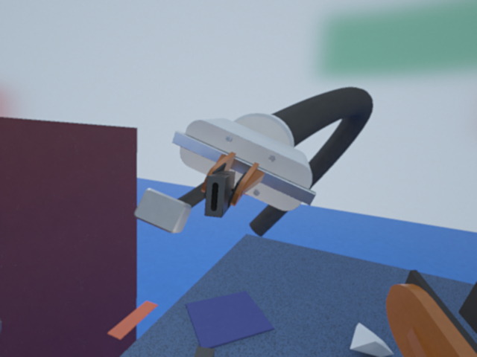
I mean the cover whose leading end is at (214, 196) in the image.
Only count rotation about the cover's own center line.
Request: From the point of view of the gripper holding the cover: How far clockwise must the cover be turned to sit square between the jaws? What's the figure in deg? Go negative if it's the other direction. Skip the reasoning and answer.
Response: -19.4
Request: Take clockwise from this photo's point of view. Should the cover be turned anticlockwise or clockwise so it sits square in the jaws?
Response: clockwise
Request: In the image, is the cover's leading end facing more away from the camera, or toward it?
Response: toward
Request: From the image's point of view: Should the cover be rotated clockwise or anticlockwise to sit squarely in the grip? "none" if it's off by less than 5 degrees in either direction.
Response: clockwise
